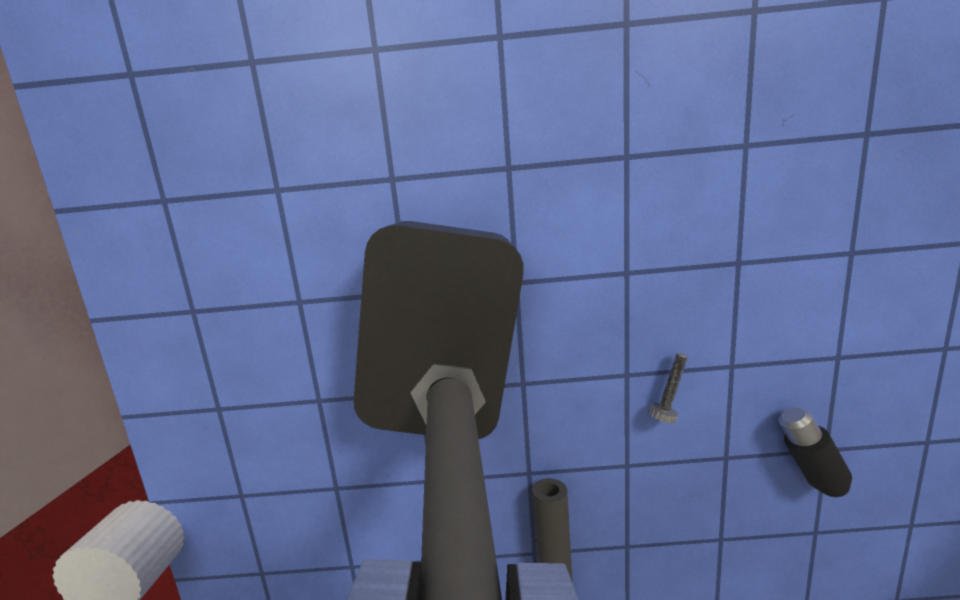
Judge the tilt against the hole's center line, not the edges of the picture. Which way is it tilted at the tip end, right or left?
left

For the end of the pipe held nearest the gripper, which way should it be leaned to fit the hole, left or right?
left

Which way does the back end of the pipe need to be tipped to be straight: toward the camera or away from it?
The back end needs to be tipped toward the camera.

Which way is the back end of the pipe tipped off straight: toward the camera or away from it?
The back end is tipped away from the camera.

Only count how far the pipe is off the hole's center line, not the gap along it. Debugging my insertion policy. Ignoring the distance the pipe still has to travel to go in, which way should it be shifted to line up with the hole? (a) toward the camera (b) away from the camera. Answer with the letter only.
b

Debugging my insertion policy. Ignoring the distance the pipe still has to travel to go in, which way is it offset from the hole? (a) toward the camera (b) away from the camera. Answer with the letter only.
a

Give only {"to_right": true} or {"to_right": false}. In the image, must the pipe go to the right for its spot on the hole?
{"to_right": false}

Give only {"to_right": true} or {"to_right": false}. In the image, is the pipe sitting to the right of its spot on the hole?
{"to_right": true}
